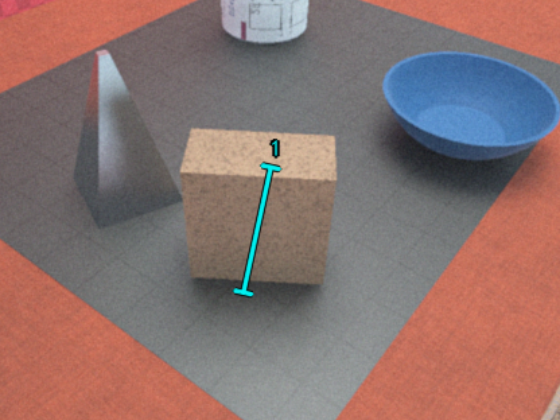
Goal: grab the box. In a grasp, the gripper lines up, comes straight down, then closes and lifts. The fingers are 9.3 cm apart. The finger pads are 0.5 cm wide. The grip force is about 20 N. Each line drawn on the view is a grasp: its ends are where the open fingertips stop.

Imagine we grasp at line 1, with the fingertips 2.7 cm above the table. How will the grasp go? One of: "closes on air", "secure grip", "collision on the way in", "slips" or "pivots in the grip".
secure grip
